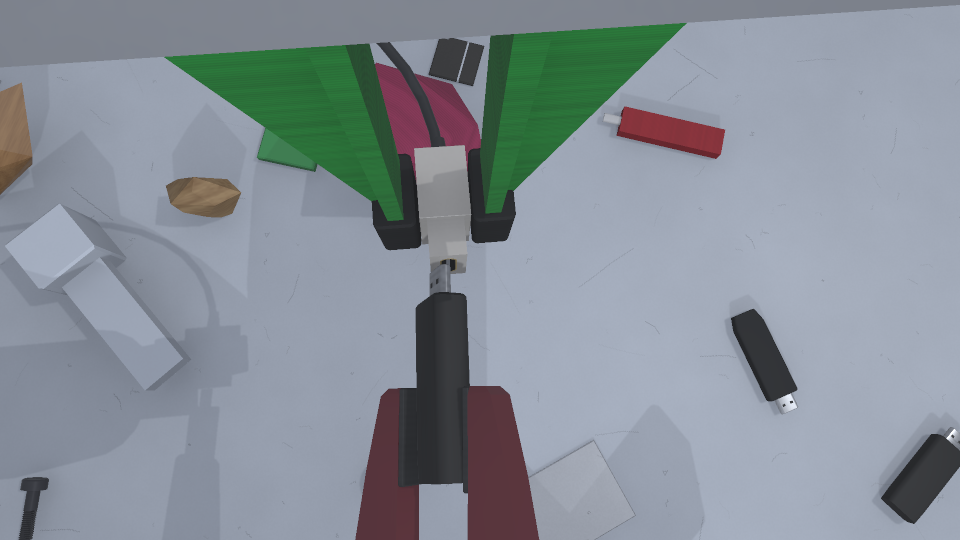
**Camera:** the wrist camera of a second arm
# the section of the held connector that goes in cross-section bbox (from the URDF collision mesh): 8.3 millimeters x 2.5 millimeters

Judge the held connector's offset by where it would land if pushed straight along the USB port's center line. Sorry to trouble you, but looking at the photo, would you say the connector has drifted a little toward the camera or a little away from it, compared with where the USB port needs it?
away
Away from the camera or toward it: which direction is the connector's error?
Away from the camera.
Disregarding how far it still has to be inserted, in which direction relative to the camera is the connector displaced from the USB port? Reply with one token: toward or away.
away
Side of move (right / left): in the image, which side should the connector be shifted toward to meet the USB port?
Right
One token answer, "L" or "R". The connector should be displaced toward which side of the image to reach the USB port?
R
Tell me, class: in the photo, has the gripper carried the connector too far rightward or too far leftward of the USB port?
It has carried it too far leftward.
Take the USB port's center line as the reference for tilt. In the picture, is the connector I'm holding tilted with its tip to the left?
No
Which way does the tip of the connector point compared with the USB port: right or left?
Right
